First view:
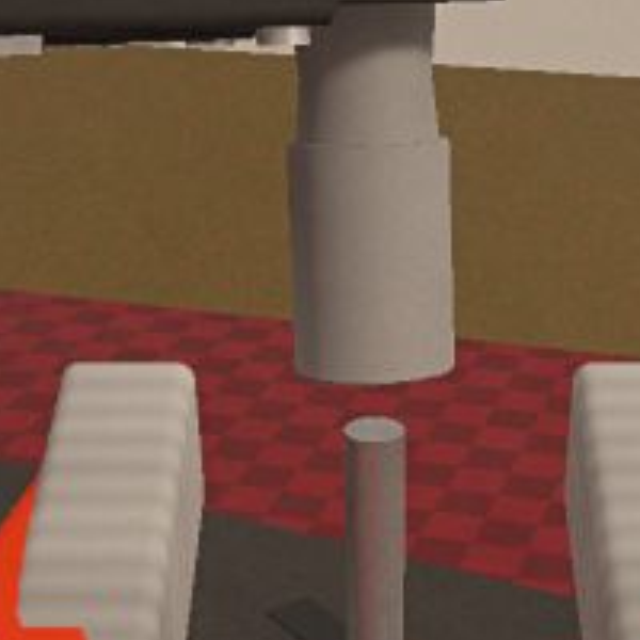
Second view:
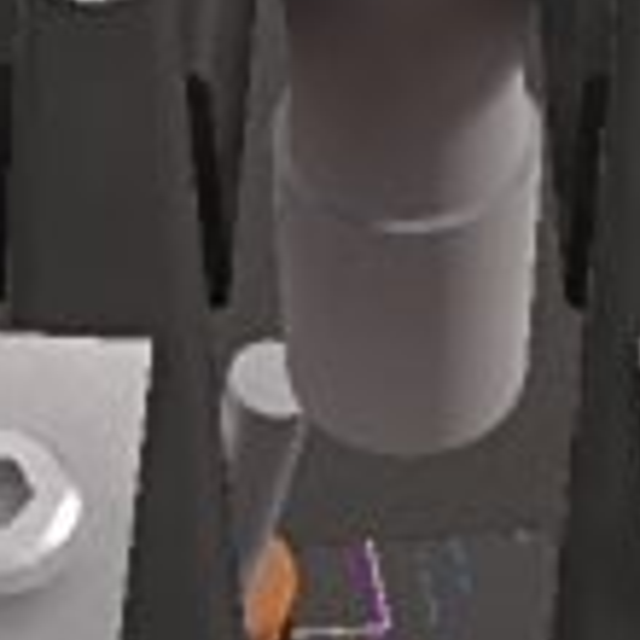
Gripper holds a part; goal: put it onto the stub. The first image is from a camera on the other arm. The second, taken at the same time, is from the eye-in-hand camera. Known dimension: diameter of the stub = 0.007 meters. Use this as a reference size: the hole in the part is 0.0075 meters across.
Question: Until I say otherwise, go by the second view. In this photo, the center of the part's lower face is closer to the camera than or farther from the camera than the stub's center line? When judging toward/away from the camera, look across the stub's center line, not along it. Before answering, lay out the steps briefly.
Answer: The second view: bottom at (405, 362), stub at (274, 378)
The first view: bottom at (375, 369), stub at (374, 429)
Let g be the gap along the axis, d the offset away from the second view's camera, and s the offset to the right in the second view
s ≈ 8.9 mm
In the second view it looks 3.6 mm out along the axis: 0.54 g + 0.84 d - 0.05 s = 3.6
In the first view it looks 6.5 mm out along the axis: 0.91 g + 0.12 d - 0.4 s = 6.5
Solving: g = 11.4 mm, d = -2.5 mm
So: closer
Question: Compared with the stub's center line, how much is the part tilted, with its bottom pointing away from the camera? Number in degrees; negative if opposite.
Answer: -2
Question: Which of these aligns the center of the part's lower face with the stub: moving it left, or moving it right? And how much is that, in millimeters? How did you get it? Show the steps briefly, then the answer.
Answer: Bottom at (405, 362), stub at (274, 378)
Gap along the axis ≈ 11.4 mm
Pushed straight on, it lands at (377, 438)
Its miss has a component of 116.3 px right
Scale that way ≈ 13.05 px/mm
Offset = 116.3 / 13.05 = 8.9 mm
So: 8.9 mm left
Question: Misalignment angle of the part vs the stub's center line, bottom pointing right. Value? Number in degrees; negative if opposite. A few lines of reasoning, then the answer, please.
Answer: Bottom at (405, 362)
30 mm back along its center line: (406, 71)
If it were straight, that would be at (499, 103)
The difference has a component of 98.1 px left
At about 16.33 px/mm, that's 98.1 / 16.33 = 6.0 mm
Its tail end leans asin(6.0 / 30) = 12° that way, so its bottom points right
So: 12
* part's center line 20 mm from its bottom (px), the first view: (368, 184)
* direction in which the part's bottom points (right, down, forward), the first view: [0.03, 0.99, 0.17]
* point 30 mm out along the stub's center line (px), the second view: (339, 144)
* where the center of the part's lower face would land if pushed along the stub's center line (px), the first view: (375, 464)
